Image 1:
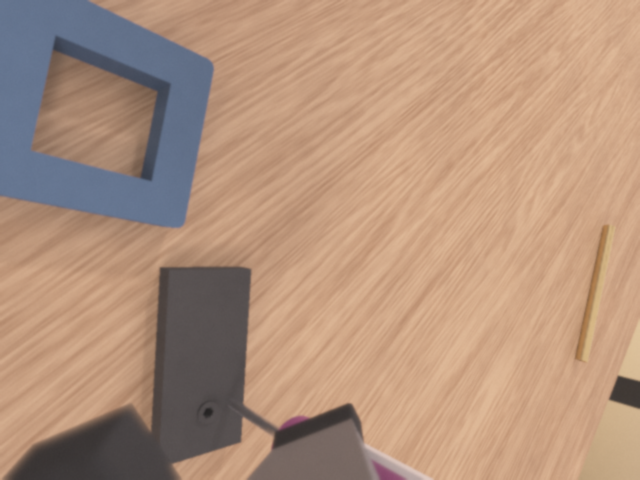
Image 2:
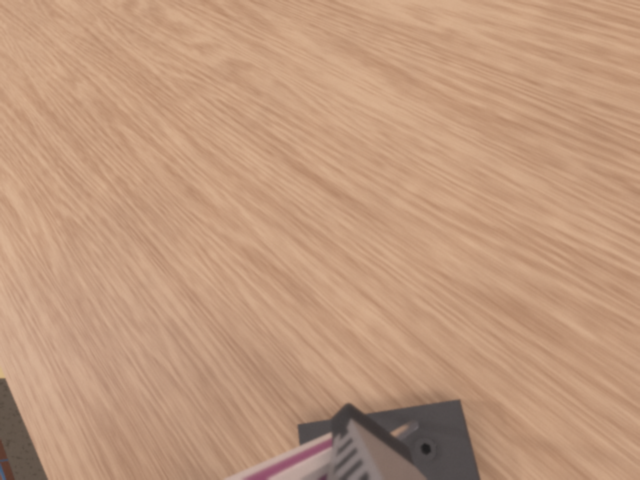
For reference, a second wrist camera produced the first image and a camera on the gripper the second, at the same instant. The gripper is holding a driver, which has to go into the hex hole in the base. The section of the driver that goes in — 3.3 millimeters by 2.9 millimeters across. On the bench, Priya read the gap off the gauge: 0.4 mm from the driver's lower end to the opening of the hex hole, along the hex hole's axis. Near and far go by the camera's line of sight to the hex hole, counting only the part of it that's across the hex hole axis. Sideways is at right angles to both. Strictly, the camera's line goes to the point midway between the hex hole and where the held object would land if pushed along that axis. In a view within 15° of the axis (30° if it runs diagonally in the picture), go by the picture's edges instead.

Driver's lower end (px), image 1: [231, 402]
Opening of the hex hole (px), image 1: [208, 412]
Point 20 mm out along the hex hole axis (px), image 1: [238, 438]
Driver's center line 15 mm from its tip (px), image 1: [250, 414]
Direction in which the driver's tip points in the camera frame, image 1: [-0.57, 0.05, 0.82]
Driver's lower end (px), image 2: [414, 424]
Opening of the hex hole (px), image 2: [425, 449]
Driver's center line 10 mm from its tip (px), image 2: [405, 429]
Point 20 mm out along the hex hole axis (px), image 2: [413, 456]
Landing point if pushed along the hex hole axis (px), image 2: [414, 424]
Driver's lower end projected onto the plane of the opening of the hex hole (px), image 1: [230, 401]

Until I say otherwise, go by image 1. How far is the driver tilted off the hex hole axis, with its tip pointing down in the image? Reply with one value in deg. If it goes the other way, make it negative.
1

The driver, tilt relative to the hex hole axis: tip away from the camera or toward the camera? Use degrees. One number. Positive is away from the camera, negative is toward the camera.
9

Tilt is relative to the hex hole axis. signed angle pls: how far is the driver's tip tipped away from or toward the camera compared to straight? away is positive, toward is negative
+9°

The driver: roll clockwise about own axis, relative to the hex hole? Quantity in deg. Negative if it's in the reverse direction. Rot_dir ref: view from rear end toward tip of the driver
-9

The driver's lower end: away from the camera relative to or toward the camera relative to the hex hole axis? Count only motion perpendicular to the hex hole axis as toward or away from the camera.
Away

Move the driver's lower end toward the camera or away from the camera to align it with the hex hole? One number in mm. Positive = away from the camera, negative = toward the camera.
-4.6
